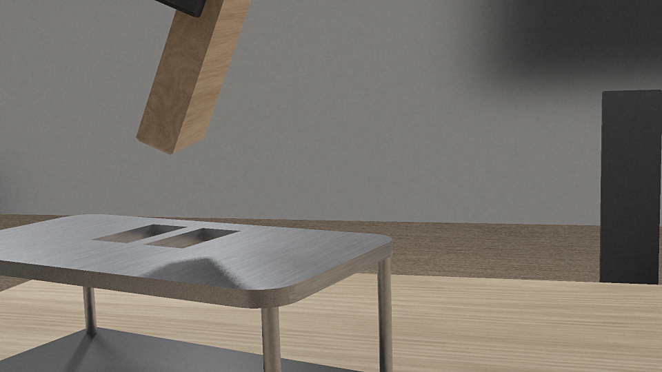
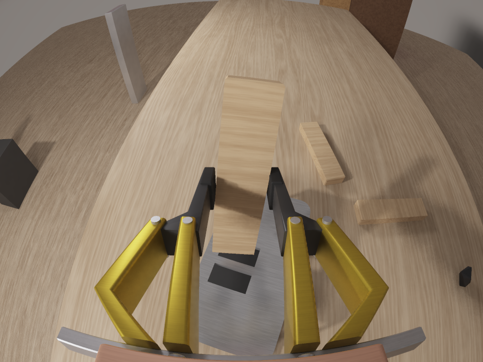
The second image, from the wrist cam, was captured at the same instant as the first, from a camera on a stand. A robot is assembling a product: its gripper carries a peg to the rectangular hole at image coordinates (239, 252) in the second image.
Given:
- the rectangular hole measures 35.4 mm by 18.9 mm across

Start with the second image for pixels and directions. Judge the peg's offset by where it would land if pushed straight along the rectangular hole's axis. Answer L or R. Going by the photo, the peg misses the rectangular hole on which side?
L
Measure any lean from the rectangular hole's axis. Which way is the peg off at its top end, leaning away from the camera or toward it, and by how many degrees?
Away from the camera, 24°
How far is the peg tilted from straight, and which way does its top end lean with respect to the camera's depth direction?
24 degrees, top end away from the camera
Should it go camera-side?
No.
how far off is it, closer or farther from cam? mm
closer, 8.5 mm
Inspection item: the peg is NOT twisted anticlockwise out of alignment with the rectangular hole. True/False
False
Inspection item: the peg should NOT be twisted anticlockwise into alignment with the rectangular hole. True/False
True
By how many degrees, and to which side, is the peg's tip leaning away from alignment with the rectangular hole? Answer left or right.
8 degrees, left
